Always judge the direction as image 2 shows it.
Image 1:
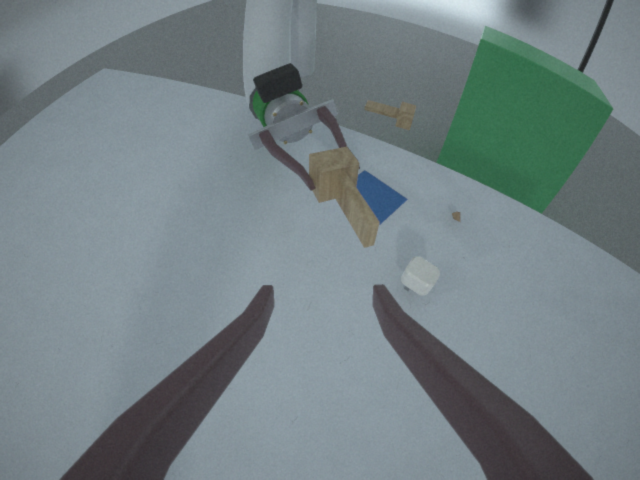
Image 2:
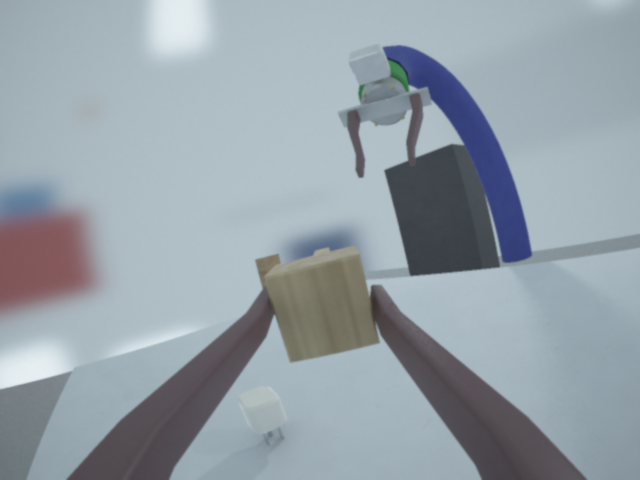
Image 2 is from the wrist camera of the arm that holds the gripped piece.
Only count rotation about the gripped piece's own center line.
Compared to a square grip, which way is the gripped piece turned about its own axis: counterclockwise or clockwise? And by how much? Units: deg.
Counterclockwise, 14°
